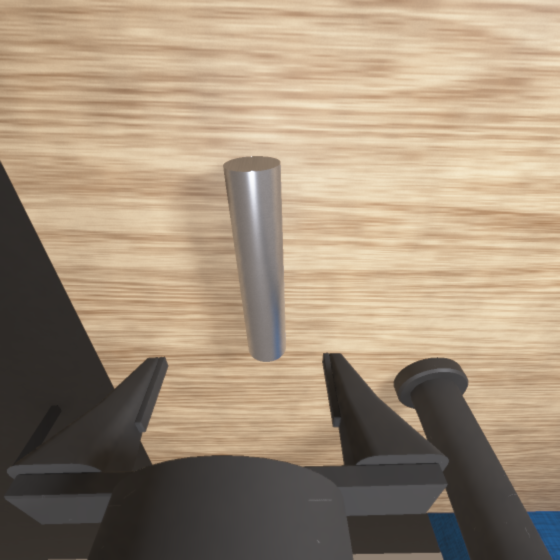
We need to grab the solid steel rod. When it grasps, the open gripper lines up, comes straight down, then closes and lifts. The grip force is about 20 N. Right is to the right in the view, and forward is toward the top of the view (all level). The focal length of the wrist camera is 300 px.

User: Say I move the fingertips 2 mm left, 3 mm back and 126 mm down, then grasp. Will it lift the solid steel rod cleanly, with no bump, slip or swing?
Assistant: No.

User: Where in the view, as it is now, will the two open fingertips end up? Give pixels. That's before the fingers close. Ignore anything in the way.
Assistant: [212, 232] and [297, 230]
